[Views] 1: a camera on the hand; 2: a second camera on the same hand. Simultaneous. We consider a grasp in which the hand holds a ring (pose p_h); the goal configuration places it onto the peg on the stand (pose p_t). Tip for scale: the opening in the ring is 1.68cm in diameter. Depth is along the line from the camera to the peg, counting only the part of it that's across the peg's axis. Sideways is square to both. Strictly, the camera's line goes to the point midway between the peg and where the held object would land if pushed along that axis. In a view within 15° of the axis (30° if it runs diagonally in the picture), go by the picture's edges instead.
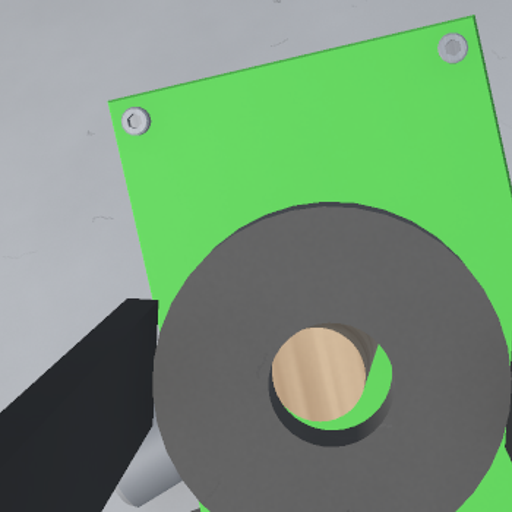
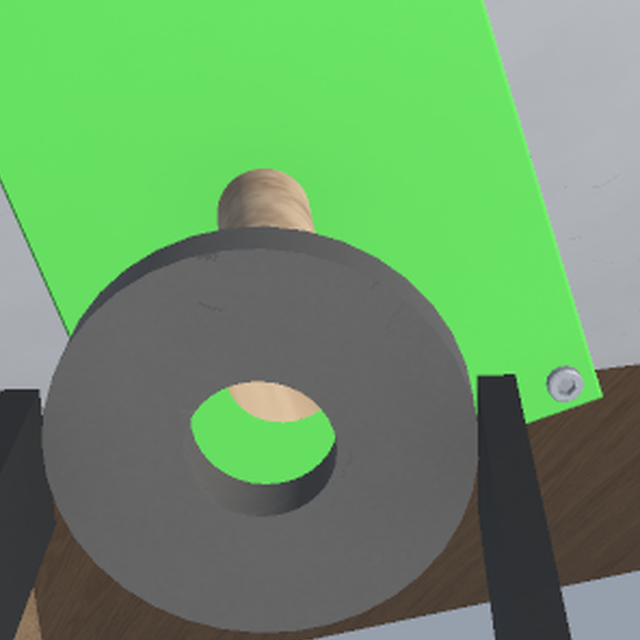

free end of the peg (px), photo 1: (318, 374)
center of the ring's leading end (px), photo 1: (332, 371)
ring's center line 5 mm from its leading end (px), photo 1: (331, 381)
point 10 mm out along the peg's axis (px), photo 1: (307, 395)
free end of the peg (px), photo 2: (284, 369)
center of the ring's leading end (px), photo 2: (264, 419)
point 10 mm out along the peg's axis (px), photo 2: (289, 411)
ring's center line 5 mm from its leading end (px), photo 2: (261, 443)
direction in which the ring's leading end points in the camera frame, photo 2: [0.01, -0.31, 0.95]
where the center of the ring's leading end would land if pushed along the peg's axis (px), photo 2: (261, 391)
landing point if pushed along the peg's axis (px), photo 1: (338, 358)
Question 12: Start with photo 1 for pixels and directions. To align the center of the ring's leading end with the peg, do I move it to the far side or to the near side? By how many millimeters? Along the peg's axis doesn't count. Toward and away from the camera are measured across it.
far side, 3.6 mm
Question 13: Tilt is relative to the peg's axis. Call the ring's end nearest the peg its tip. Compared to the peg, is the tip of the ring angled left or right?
Left.
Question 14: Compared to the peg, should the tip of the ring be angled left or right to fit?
Right.
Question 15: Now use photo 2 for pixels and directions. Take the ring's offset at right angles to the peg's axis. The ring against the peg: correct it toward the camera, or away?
toward the camera
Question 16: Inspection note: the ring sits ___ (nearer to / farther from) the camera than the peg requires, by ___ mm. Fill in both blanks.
Farther from, 2.6 mm
